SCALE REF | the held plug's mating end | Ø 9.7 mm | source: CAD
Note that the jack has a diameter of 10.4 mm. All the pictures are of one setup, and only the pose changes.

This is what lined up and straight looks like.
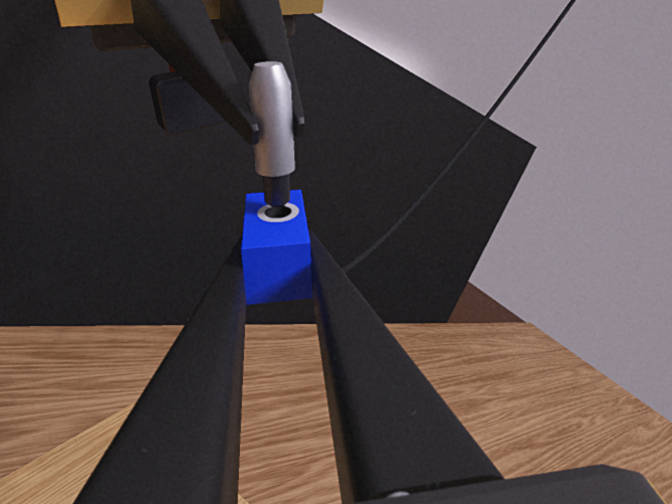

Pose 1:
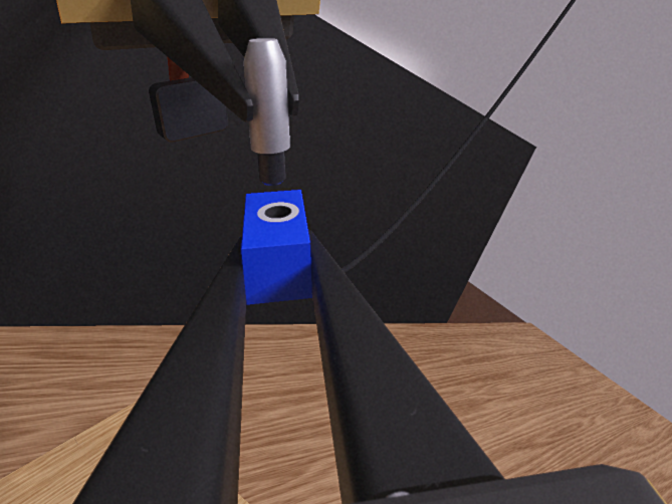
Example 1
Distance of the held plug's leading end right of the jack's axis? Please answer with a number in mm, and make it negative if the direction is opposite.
-1.2
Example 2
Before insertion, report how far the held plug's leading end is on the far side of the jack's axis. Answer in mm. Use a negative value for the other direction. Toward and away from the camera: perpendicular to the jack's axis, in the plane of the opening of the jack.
2.6
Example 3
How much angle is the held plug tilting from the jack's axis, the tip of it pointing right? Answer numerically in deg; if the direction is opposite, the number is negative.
0
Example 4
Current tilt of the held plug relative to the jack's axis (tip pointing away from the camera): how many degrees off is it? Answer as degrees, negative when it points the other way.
0
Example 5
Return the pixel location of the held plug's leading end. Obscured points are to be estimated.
[272, 181]
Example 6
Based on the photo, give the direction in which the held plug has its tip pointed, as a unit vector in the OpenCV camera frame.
[0.02, 0.94, 0.35]

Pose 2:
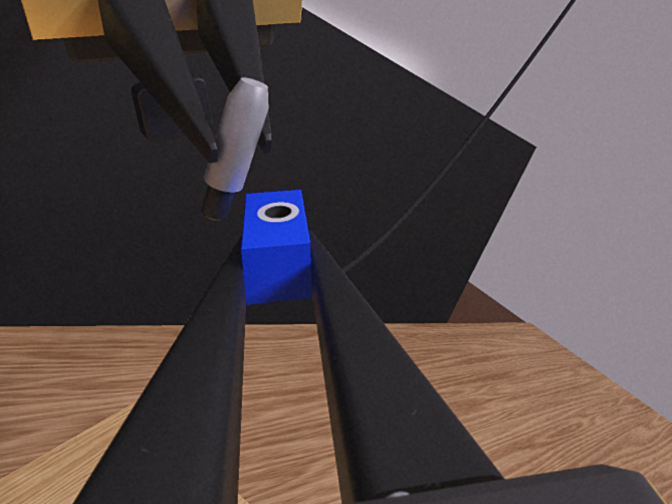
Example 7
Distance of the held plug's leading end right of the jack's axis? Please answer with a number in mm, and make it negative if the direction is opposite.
-23.8
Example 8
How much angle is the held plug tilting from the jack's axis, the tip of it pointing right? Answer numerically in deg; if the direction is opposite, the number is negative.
-21
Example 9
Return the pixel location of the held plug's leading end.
[213, 215]
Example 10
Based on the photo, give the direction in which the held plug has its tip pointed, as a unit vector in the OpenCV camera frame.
[-0.34, 0.90, 0.28]

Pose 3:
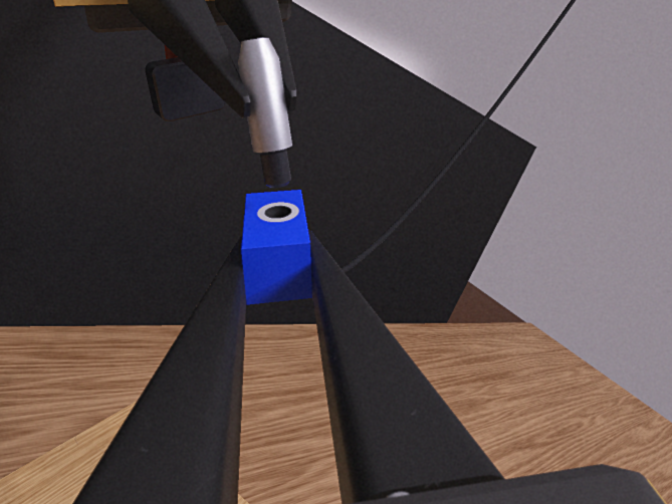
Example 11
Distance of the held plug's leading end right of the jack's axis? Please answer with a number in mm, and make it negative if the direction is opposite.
0.8
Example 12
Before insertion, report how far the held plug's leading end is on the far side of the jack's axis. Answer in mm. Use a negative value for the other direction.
-2.1
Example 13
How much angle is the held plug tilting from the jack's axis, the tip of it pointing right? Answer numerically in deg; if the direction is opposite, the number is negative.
5
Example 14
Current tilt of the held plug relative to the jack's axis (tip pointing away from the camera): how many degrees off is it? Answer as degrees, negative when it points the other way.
-10
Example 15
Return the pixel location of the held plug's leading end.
[278, 185]
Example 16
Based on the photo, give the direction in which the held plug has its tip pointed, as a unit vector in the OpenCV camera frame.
[0.13, 0.97, 0.18]

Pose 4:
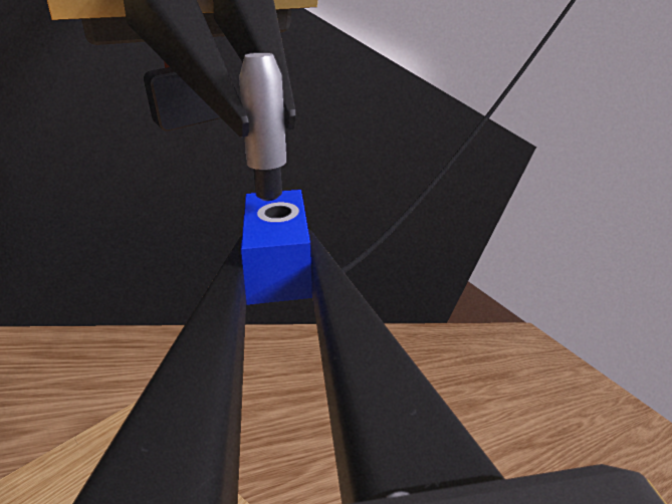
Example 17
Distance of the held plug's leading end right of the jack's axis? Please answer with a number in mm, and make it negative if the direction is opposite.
-2.9
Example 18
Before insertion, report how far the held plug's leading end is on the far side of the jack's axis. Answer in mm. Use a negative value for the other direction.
-1.0
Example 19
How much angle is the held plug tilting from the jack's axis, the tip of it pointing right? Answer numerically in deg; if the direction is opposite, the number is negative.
0
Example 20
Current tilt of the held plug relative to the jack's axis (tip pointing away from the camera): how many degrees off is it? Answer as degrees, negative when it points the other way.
0
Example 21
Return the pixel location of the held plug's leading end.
[269, 196]
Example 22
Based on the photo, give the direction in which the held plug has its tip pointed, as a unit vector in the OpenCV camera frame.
[0.02, 0.94, 0.35]

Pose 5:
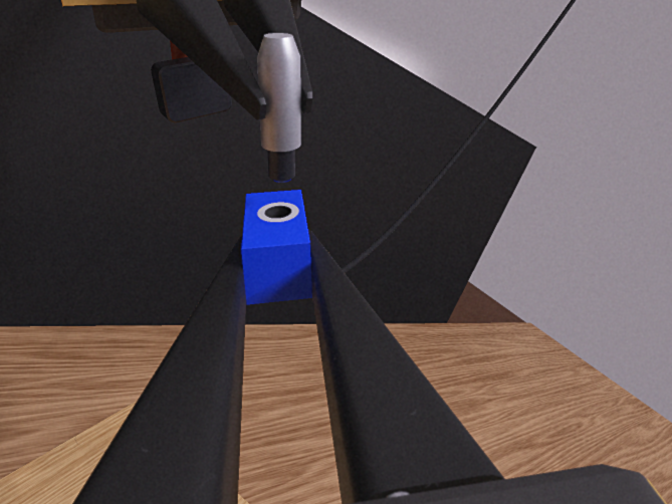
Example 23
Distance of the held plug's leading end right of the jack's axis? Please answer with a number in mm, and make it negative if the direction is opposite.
2.2
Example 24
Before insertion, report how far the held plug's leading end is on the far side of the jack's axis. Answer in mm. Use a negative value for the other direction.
0.5
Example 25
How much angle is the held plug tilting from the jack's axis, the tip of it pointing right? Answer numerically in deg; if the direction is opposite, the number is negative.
-2
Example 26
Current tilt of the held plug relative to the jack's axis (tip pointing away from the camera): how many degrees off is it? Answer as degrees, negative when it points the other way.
4
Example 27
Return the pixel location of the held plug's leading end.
[282, 178]
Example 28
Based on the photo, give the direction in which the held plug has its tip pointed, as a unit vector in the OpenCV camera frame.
[-0.02, 0.91, 0.40]

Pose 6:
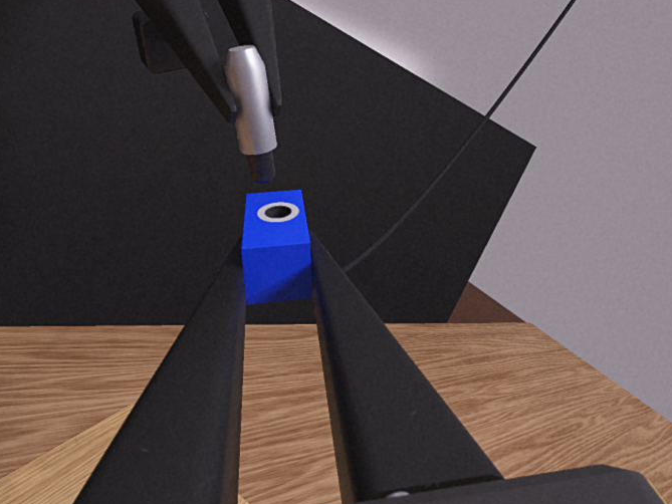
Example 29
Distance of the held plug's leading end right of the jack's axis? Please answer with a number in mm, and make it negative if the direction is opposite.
-4.6
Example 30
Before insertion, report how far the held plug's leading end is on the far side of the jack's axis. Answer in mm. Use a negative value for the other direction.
13.4
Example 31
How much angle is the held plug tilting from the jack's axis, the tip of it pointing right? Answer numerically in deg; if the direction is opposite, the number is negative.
5
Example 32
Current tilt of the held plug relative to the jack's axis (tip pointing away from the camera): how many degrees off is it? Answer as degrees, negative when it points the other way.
2
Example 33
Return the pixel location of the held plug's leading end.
[263, 179]
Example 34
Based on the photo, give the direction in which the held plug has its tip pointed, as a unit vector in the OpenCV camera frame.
[0.09, 0.92, 0.38]

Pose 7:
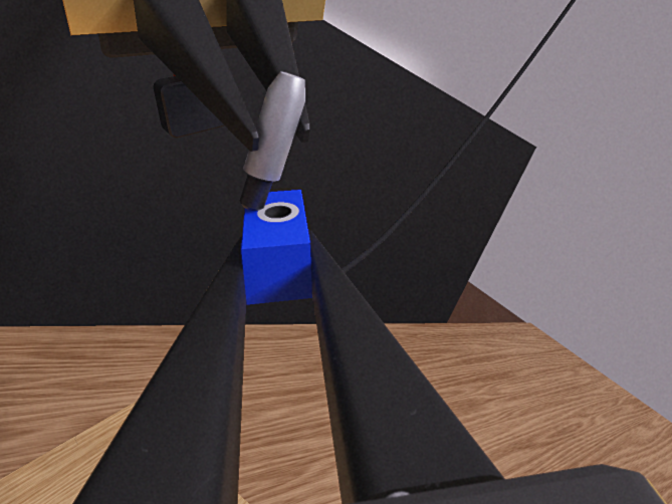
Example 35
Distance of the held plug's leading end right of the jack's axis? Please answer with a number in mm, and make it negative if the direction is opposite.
-10.0
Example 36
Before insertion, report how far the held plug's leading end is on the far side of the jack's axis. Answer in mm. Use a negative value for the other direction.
3.4
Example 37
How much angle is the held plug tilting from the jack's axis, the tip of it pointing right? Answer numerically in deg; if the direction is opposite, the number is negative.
-21
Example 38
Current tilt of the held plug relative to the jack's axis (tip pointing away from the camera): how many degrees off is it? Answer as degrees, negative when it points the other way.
-5
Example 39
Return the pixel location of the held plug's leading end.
[251, 207]
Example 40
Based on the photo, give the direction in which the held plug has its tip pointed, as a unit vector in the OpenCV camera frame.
[-0.32, 0.93, 0.19]
